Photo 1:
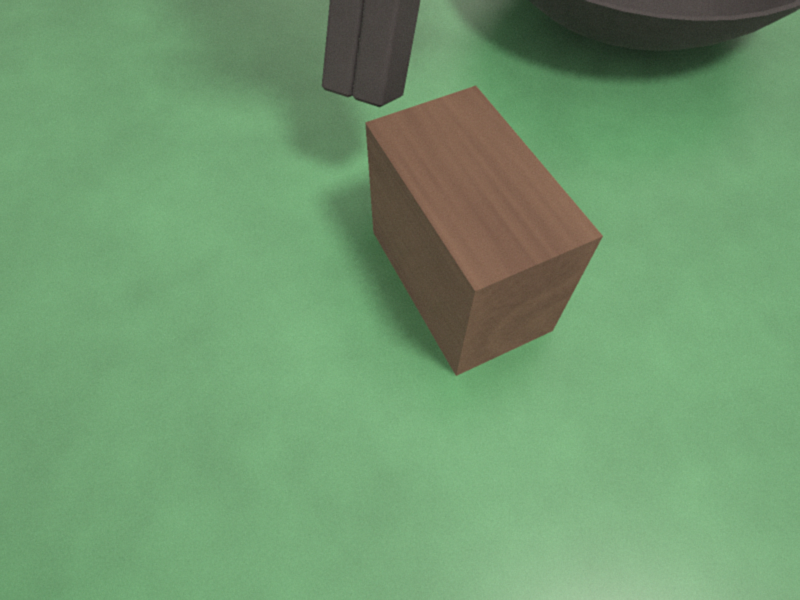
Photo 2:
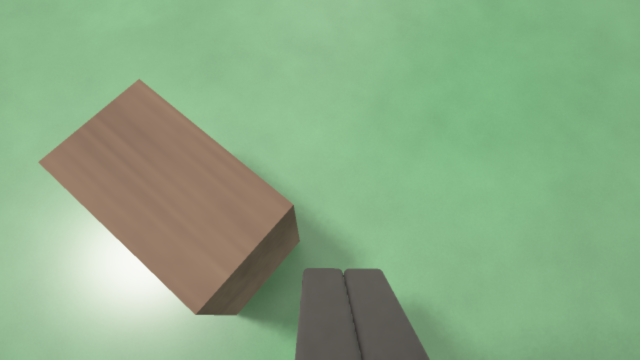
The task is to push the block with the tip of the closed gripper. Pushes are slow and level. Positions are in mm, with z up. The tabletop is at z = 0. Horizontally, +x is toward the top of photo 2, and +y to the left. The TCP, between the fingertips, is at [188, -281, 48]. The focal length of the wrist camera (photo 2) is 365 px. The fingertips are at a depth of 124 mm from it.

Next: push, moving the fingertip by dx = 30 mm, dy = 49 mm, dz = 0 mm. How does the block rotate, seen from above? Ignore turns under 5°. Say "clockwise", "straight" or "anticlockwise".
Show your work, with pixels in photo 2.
The push goes from [342, 300] to [206, 214].
In photo 2, it goes mostly left.
The center of mass is at [192, 208]. Projected to the push's height, it's at [179, 196].
The push's line passes through the center of mass.
Pushing left, through the center of mass, slides it with almost no turn.
Answer: straight
